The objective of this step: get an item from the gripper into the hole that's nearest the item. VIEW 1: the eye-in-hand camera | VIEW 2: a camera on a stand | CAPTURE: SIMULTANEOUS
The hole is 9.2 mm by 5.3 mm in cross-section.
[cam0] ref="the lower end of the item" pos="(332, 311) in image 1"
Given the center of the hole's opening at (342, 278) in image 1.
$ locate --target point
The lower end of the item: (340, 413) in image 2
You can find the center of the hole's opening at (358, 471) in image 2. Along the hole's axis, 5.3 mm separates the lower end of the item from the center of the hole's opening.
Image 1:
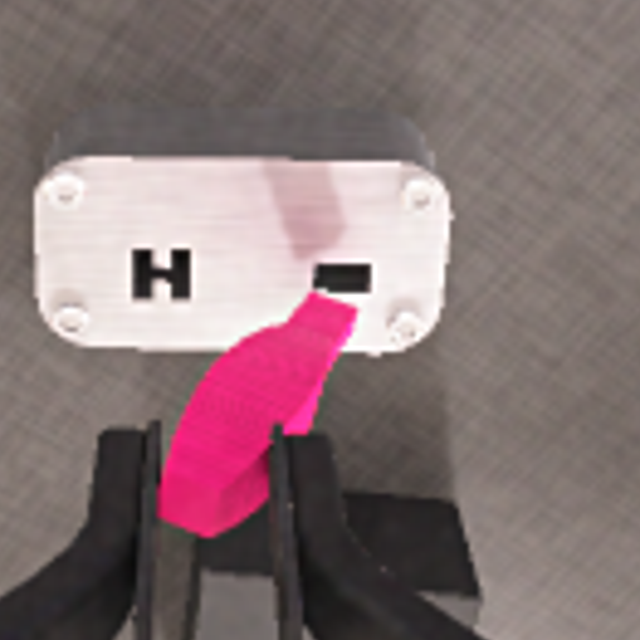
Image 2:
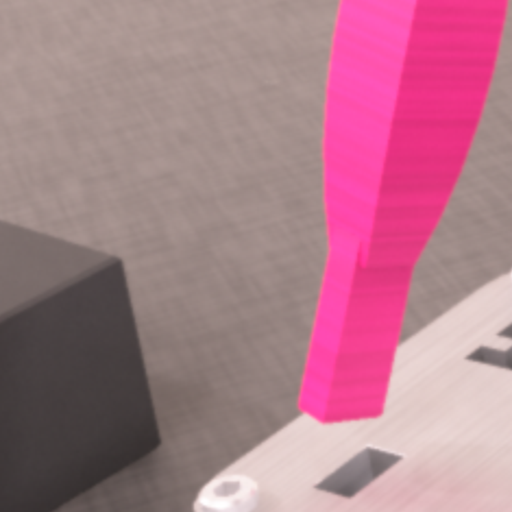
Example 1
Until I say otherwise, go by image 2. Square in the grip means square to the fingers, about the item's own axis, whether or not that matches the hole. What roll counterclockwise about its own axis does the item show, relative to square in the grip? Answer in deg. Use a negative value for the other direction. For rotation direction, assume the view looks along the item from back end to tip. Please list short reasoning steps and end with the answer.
Across its tip, its midline runs from (311, 416) to (368, 409)
Square in the fingers, that would run from (317, 420) to (362, 406)
So it's rolled about 13° clockwise
Answer: -13
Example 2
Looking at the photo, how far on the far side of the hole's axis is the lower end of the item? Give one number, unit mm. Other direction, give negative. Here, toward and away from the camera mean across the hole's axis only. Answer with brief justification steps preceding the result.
Image 2: tip at (340, 413), hole at (358, 471)
Image 1: tip at (332, 311), hole at (342, 278)
Let g be the gap along the axis, d the offset away from image 2's camera, and s the offset to the right in image 2
s ≈ -0.9 mm
In image 2 it looks 6.4 mm out along the axis: 0.87 g + 0.5 d = 6.4
In image 1 it looks -2.6 mm across the axis (right is positive): -0.85 d - 0.53 s = -2.6
Solving: g = 5.3 mm, d = 3.6 mm
Answer: 3.6
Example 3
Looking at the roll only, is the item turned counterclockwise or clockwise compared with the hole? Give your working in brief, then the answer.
Across its tip, its midline runs from (311, 416) to (368, 409)
Matched to the hole, that would run from (316, 419) to (363, 407)
So it's rolled about 11° clockwise
Answer: clockwise
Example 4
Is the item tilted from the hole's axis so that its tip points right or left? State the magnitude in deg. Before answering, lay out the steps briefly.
Tip at (340, 413)
30 mm back along its center line: (394, 147)
If it were straight, that would be at (294, 158)
The difference has a component of 101.8 px right
At about 9.73 px/mm, that's 101.8 / 9.73 = 10.5 mm
Its back end leans asin(10.5 / 30) = 20° that way, so its tip points left
Answer: left, 20 deg
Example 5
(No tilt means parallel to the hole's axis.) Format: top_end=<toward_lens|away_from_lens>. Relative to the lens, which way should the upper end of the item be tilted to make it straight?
top_end=toward_lens
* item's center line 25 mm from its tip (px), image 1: (291, 365)
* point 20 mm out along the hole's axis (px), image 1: (354, 342)
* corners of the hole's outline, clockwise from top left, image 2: (312, 486), (367, 445), (405, 455), (350, 497)
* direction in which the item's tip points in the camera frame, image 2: [-0.22, 0.95, 0.21]
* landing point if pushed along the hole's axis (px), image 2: (347, 456)
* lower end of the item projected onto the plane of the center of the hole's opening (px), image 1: (329, 295)
